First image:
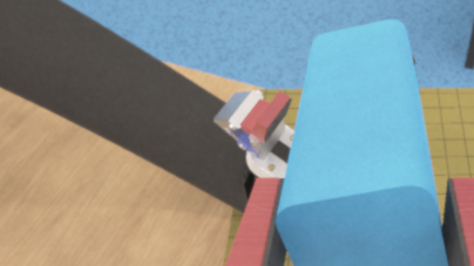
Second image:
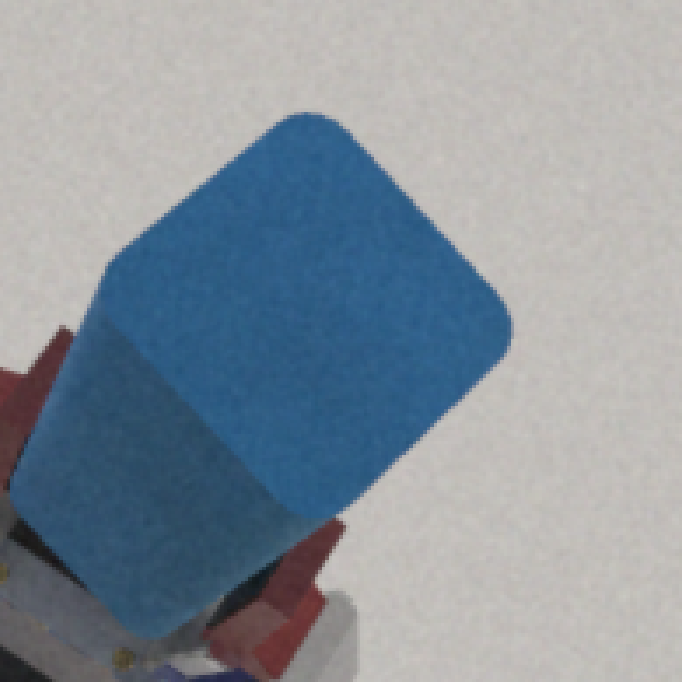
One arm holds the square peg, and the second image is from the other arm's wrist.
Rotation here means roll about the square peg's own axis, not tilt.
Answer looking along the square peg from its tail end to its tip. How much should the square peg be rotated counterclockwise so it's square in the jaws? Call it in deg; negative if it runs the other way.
-12.9
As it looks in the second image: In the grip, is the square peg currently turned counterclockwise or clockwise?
clockwise
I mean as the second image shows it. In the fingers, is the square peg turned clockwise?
yes
